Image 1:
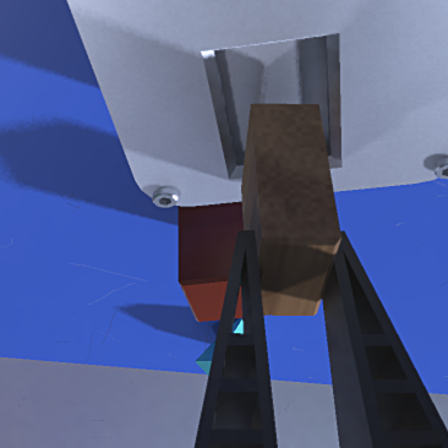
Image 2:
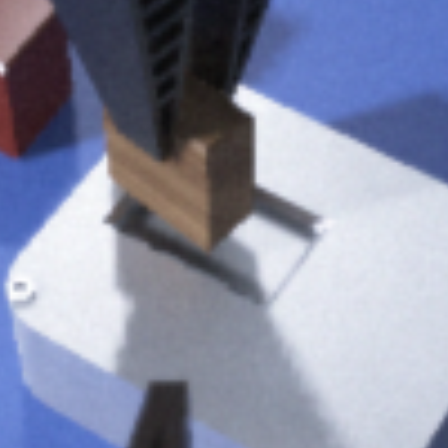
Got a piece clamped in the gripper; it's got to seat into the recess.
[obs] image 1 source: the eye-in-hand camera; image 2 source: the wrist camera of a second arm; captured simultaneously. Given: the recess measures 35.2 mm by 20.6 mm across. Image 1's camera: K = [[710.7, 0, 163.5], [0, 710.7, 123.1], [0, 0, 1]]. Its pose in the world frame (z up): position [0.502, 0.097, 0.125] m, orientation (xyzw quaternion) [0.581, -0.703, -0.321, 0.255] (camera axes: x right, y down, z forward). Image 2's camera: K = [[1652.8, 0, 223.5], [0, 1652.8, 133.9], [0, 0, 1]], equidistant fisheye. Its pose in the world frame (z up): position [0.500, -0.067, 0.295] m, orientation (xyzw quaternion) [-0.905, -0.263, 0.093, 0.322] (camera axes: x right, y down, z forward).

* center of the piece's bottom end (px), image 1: (276, 145)
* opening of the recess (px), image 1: (277, 114)
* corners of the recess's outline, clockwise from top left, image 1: (213, 58), (328, 42), (332, 162), (236, 173)
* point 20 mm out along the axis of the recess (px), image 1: (288, 196)
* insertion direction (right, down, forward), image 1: [0.01, -0.75, 0.66]
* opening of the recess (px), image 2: (216, 222)
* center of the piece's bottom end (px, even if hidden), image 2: (180, 198)
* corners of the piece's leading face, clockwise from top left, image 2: (115, 180), (154, 148), (246, 216), (208, 250)
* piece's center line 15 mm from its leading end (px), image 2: (178, 151)
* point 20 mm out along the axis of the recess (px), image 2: (216, 160)
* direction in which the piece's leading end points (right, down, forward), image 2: [0.00, 0.64, 0.77]
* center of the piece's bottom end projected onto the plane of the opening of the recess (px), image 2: (180, 199)
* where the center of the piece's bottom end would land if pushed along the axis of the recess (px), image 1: (276, 144)

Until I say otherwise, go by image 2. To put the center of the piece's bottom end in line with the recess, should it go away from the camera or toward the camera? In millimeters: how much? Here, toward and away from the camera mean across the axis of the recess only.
6.0 mm toward

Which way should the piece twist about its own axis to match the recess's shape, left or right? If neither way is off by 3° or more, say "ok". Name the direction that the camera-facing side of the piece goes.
right

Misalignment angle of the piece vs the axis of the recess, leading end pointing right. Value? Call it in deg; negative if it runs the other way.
0

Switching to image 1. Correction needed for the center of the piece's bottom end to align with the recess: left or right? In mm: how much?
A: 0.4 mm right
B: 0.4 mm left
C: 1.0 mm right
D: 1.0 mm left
C

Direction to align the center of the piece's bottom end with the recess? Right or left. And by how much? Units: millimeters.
1.0 mm right
